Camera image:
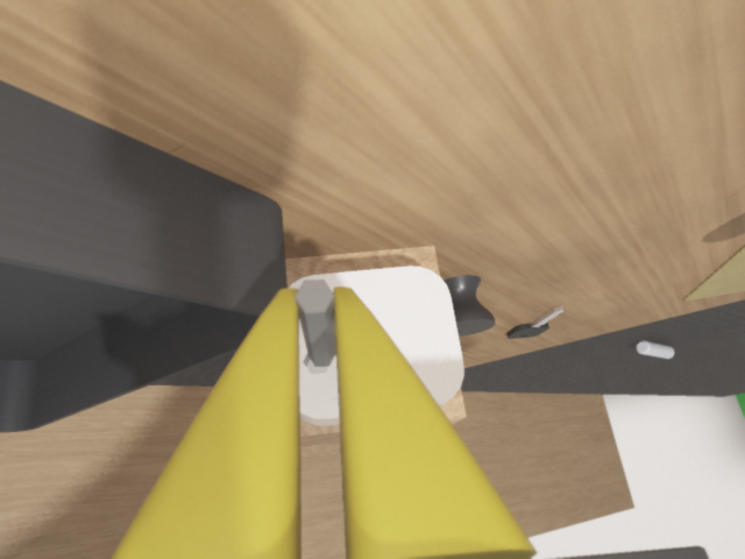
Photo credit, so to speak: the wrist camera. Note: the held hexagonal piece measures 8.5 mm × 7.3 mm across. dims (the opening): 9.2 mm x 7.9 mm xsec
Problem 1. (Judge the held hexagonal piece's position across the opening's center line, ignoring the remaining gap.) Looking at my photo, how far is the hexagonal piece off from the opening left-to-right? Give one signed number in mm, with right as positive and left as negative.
+1.7 mm
